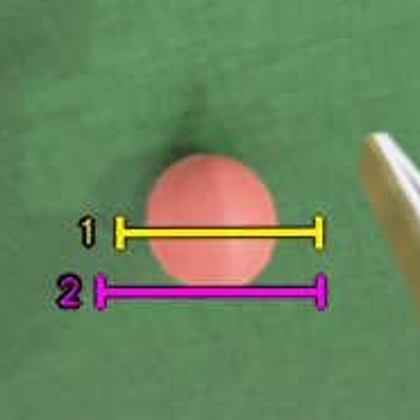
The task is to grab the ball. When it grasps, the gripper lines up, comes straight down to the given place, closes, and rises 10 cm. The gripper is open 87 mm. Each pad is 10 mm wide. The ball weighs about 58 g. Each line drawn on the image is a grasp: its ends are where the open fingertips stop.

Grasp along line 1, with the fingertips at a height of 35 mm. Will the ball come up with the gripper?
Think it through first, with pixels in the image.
Open fingertips: [120, 233] and [319, 232]
Way in: clear.
The fingers overlap it by 22 mm from their tips.
Width at the pads: 54 mm
Once gripped, the pads press on it about 10° from head-on.
Weight: about 58 g
Center of mass: [209, 219], 0 mm horizontally from the middle of where it's gripped
The pads can hold that.
Answer: Yes
